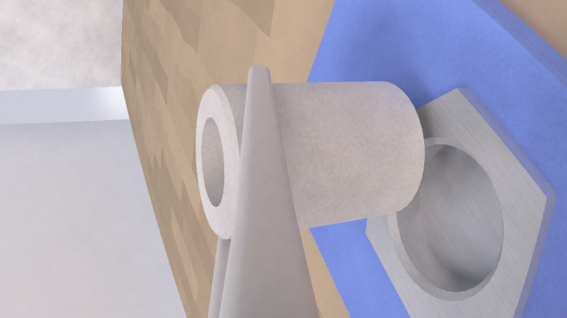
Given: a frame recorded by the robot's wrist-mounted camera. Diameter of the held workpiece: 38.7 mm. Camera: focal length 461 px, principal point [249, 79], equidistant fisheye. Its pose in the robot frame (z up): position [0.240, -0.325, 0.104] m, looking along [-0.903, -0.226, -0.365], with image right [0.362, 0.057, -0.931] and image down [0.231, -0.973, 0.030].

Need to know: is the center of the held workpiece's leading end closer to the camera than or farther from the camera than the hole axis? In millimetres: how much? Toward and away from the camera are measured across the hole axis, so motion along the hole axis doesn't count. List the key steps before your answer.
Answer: Leading end at [381, 147], hole at [438, 221]
Gap along the axis ≈ 3.6 mm
Pushed straight in, it lands at [391, 146]
Its miss has a component of 33.2 px farther from the camera
Scale that way ≈ 2.3 px/mm
Offset = 33.2 / 2.3 = 14.4 mm
Final answer: Farther, 14.4 mm

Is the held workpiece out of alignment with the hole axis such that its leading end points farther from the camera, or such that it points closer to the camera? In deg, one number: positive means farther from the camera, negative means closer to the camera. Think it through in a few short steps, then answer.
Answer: If it were straight, the held workpiece would be seen about 53° from end-on
It's seen about 55° from end-on
Its back end leans 55 - 53 = 2° farther from the camera, so its leading end points closer to the camera
Final answer: -2

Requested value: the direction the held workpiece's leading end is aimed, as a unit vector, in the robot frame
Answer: [0.04, -0.01, -1.00]

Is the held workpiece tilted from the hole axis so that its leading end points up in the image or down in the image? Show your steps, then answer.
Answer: Leading end at [381, 147]
50 mm back along its center line: [213, 162]
If it were straight, that would be at [216, 166]
The difference has a component of 5.5 px up in the image
At about 4.02 px/mm, that's 5.5 / 4.02 = 1.4 mm
Its back end leans asin(1.4 / 50) = 2° that way, so its leading end points down in the image
Final answer: Down

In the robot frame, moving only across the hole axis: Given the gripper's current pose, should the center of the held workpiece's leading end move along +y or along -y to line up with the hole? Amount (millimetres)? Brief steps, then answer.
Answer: Move down in the image ≈ 23.5 mm, along [0.52, -0.85, 0.00]
Move farther from the camera ≈ -14.5 mm, along [-0.85, -0.52, 0.00]
y: 23.5 × -0.85 + -14.5 × -0.52 = -12.4 mm
Final answer: -y, 12.4 mm

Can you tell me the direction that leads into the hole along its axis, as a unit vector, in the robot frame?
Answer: [0.00, 0.00, -1.00]

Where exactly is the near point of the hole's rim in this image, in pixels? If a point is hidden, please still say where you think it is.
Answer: [495, 214]

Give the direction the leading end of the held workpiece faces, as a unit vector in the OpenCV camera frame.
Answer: [0.94, -0.01, 0.33]

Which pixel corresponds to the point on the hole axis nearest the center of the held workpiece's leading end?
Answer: [428, 223]

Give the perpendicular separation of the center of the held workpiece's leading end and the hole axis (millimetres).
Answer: 27.6 mm
